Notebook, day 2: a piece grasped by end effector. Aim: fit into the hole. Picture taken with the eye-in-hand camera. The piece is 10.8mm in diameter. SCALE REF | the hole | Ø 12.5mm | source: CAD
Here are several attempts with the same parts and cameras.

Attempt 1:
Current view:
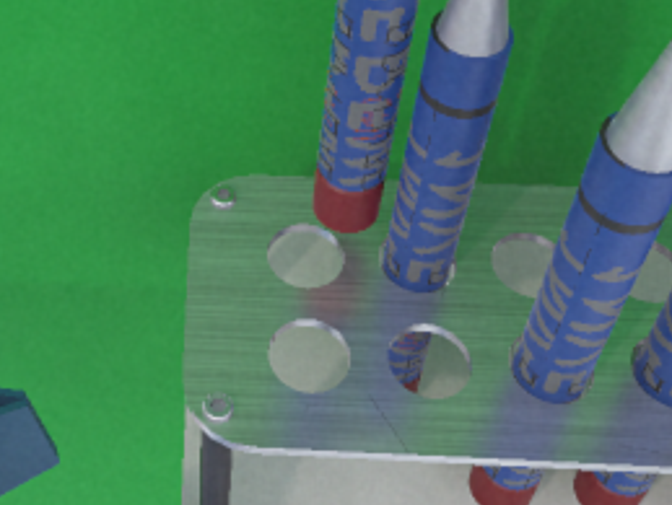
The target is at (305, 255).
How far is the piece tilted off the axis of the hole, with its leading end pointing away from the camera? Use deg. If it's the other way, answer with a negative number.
0

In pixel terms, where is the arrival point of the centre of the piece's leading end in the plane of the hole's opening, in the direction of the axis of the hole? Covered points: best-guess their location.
(340, 235)

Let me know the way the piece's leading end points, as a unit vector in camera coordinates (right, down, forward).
[0.01, 0.72, 0.69]

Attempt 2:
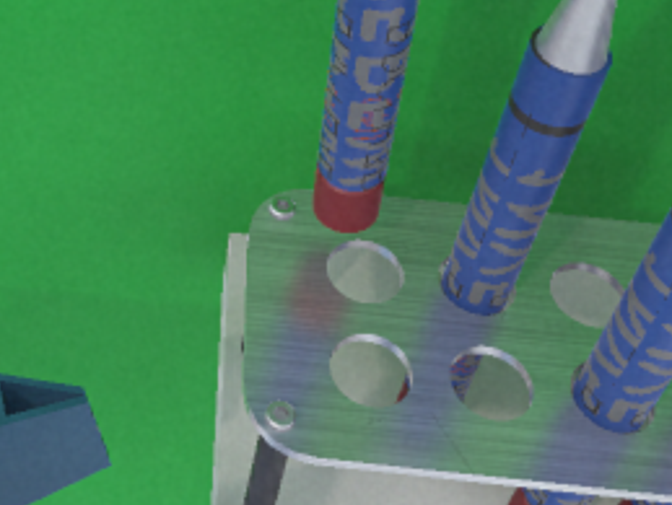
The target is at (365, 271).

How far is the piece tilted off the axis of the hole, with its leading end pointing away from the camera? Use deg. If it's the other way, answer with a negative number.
+3

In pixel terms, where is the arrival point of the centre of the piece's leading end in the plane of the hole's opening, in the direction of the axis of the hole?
(337, 240)

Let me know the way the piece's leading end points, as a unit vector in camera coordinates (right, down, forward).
[0.01, 0.72, 0.69]

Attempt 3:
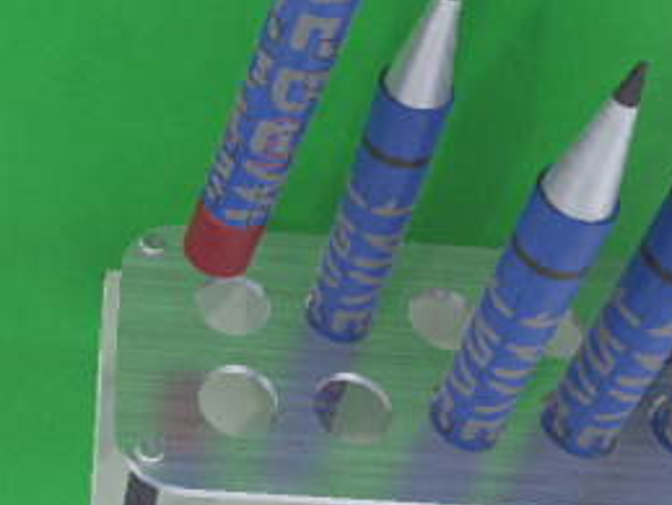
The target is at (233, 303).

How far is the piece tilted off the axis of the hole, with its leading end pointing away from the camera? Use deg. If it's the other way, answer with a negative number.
-6

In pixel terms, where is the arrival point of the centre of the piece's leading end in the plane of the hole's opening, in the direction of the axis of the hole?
(198, 329)

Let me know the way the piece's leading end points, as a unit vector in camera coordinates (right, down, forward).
[-0.25, 0.80, 0.55]

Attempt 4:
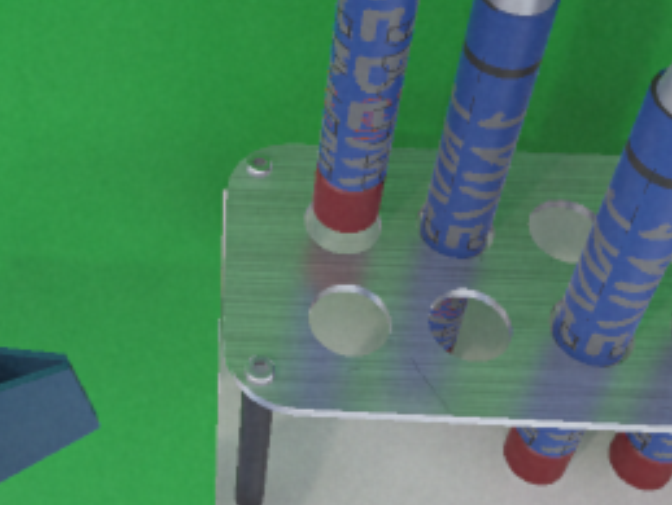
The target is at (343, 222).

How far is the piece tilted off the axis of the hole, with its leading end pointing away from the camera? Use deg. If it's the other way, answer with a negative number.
0

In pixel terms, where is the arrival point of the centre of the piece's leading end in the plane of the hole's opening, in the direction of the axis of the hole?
(343, 222)

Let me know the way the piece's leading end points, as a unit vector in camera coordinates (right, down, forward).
[0.01, 0.72, 0.69]

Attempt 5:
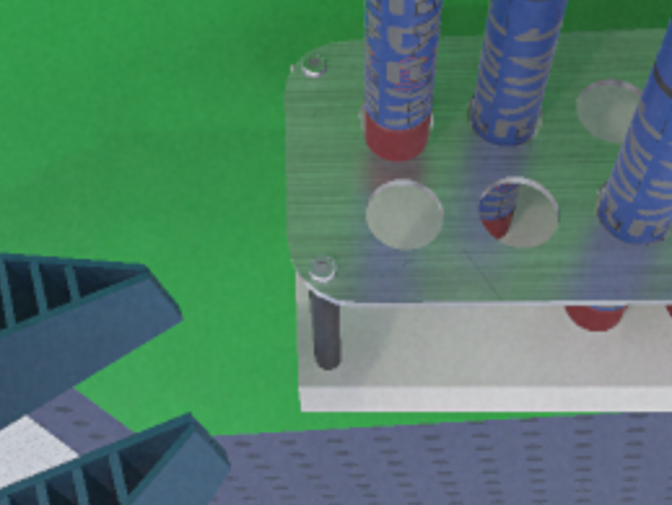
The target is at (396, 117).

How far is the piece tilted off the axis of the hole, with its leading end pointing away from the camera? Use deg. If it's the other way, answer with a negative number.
0

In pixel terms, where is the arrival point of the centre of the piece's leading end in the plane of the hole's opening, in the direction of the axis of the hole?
(395, 140)

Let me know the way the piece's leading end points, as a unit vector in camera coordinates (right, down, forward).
[0.14, 0.57, 0.81]

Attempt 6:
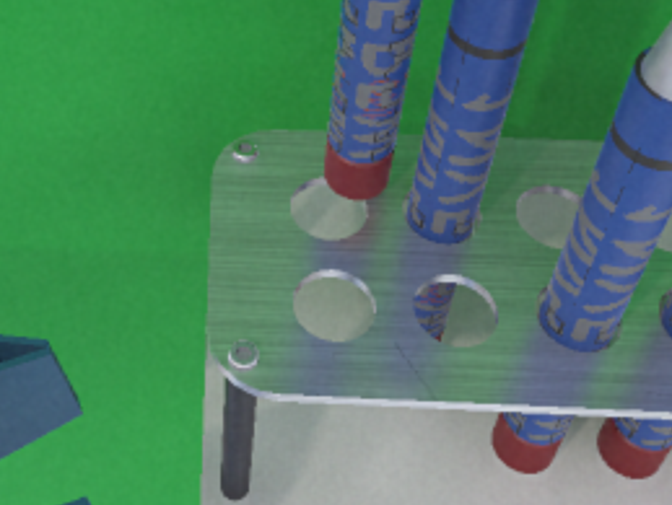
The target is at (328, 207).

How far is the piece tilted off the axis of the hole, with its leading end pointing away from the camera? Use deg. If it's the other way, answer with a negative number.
+6

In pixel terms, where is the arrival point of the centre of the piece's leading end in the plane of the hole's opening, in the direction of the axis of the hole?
(355, 178)

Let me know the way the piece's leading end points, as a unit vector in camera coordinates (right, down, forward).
[0.04, 0.66, 0.75]

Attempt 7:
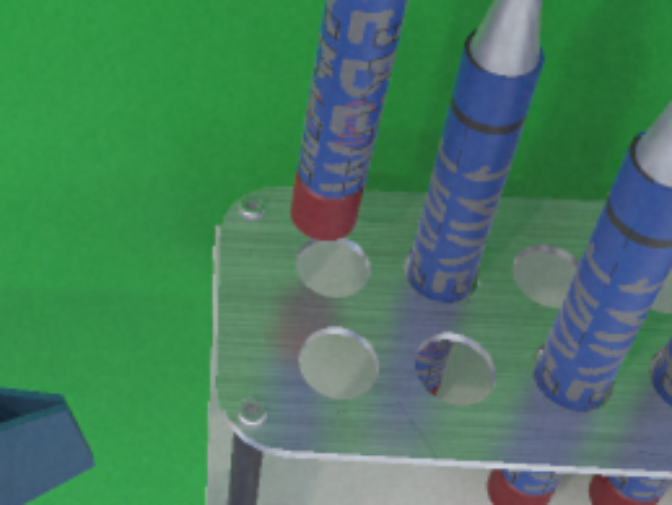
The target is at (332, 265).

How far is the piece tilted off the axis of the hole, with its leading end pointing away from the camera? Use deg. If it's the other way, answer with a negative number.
-1

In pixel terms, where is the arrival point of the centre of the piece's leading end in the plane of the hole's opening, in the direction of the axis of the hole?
(315, 265)

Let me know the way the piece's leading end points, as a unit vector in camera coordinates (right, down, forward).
[-0.03, 0.74, 0.67]

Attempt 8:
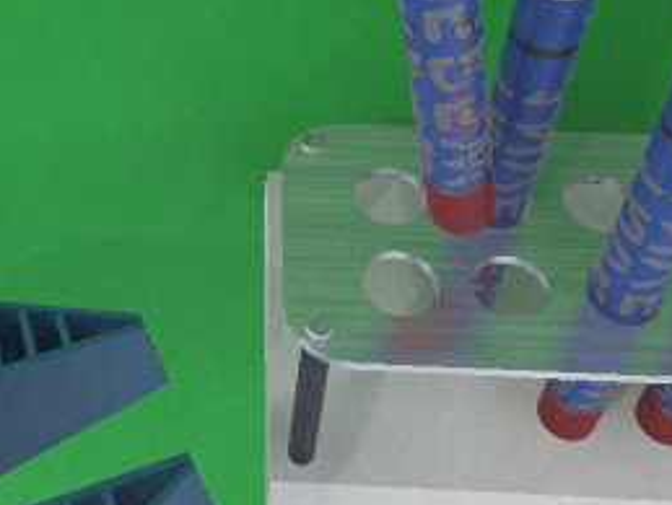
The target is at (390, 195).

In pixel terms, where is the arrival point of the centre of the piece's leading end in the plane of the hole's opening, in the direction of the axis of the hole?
(448, 261)

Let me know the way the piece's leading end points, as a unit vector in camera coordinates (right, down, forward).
[0.24, 0.72, 0.65]
